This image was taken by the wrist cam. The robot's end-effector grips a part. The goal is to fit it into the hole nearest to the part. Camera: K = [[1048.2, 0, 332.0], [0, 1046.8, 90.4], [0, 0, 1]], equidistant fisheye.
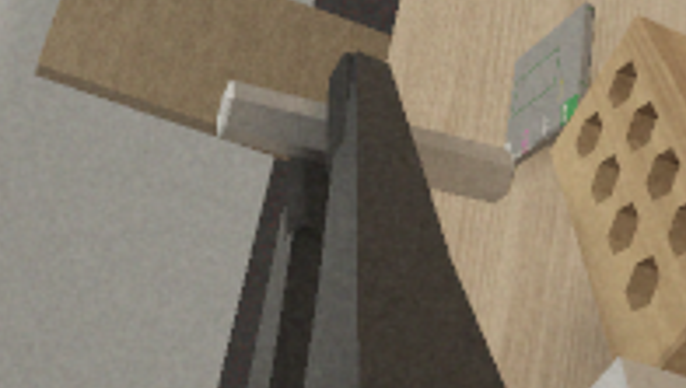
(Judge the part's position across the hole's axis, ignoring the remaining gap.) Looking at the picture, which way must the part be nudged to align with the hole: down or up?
Down
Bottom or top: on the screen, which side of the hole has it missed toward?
top
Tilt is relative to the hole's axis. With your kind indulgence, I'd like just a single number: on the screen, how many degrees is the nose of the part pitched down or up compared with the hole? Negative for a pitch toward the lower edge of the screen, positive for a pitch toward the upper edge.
+5°
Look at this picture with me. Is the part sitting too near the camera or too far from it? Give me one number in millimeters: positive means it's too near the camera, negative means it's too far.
-3.0 mm
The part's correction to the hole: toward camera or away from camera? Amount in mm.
Toward camera, 3.0 mm.
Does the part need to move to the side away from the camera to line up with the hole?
No
